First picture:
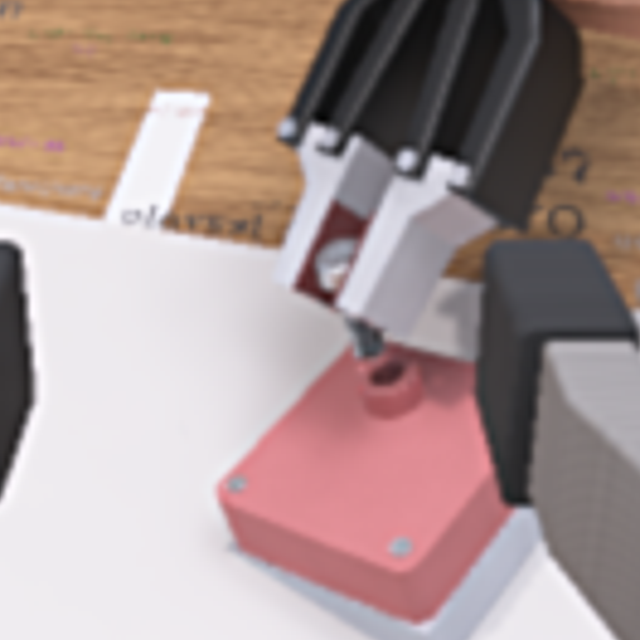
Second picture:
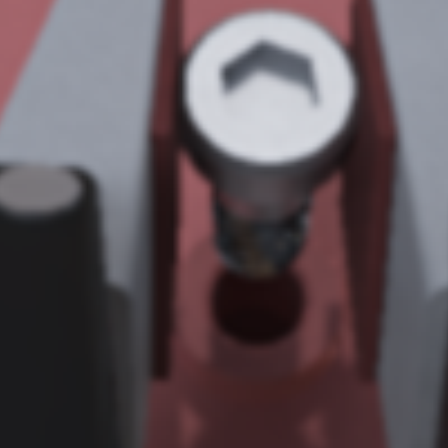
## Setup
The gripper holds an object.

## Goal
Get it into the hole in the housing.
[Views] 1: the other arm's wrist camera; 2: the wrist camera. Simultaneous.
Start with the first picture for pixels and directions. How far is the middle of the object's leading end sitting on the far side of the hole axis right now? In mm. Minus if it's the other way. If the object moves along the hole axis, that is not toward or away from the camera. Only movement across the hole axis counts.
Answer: -1.8
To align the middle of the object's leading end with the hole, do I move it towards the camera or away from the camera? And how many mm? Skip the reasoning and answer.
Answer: Away, 1.8 mm
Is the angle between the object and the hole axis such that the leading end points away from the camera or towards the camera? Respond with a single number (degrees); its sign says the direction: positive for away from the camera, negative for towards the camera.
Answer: 0
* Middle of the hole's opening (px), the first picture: [386, 373]
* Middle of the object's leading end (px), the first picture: [370, 350]
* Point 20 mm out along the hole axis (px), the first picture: [367, 308]
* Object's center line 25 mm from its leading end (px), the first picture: [345, 266]
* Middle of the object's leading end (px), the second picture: [259, 234]
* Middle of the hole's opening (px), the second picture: [258, 299]
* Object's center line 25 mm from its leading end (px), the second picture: [267, 109]
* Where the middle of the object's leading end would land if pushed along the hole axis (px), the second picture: [256, 269]
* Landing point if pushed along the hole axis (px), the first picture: [379, 380]
